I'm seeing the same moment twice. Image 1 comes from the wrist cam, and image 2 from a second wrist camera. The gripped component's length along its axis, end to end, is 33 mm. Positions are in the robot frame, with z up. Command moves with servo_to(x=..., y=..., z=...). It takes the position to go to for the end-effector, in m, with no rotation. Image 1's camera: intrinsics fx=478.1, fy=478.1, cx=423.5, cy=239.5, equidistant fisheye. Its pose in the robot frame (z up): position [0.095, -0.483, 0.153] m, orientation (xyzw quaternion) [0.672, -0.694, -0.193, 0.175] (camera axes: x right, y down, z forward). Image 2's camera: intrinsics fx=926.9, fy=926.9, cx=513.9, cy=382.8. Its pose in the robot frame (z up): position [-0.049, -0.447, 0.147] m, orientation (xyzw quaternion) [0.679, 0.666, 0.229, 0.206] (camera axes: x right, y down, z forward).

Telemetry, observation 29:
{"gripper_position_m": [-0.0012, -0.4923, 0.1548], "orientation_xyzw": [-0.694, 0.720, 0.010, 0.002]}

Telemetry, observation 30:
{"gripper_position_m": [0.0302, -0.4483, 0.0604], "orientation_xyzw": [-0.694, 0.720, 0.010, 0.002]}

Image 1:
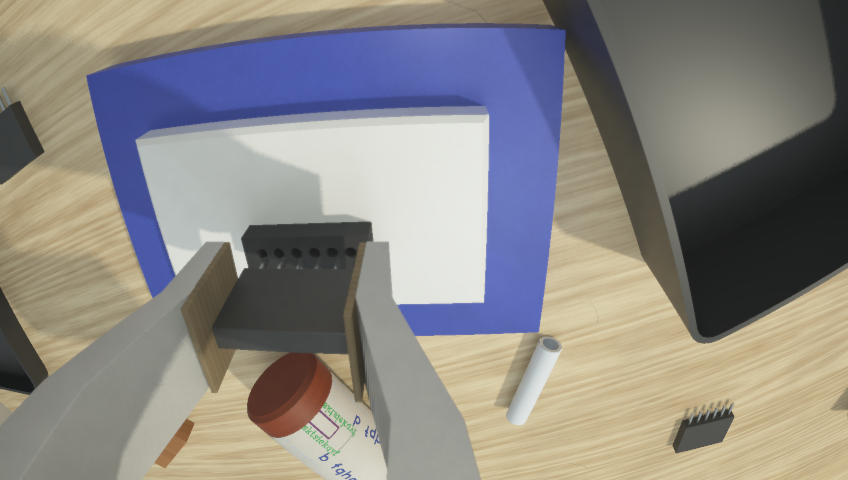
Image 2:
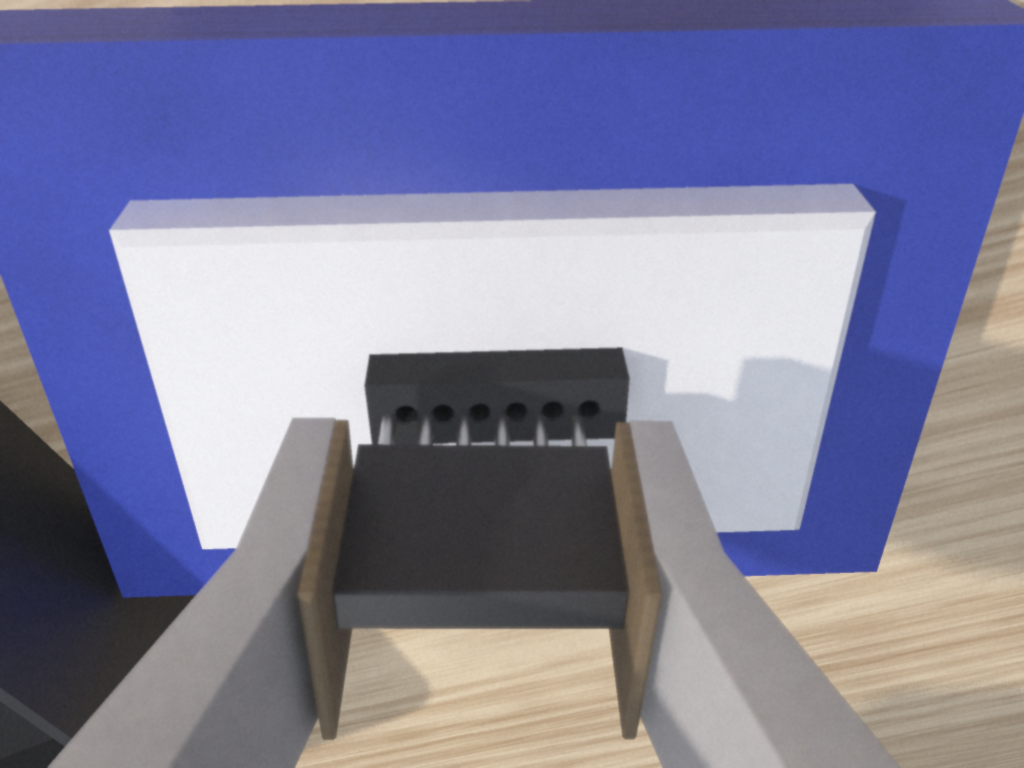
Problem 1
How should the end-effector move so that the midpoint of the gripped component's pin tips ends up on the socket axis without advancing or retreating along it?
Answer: servo_to(x=0.0309, y=-0.4463, z=0.0604)
